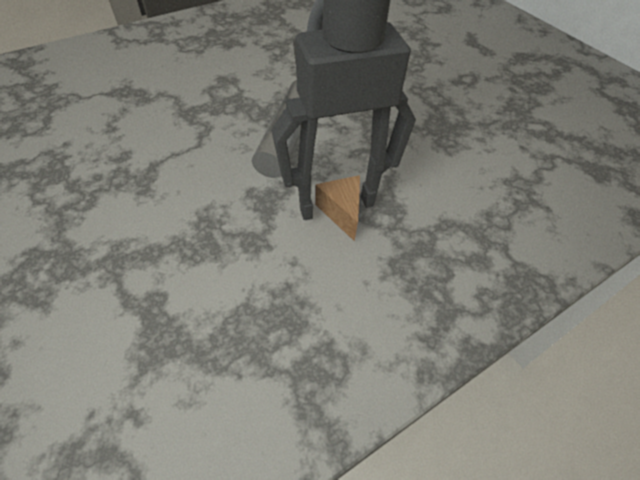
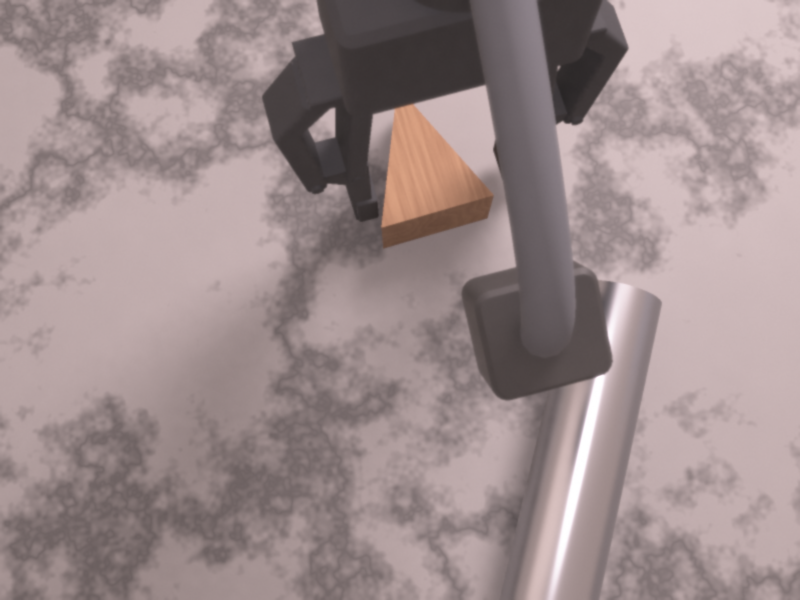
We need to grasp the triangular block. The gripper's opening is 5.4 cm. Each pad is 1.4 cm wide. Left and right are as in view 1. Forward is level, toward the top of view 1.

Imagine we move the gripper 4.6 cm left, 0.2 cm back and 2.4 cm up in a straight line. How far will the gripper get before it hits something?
About 0.4 cm
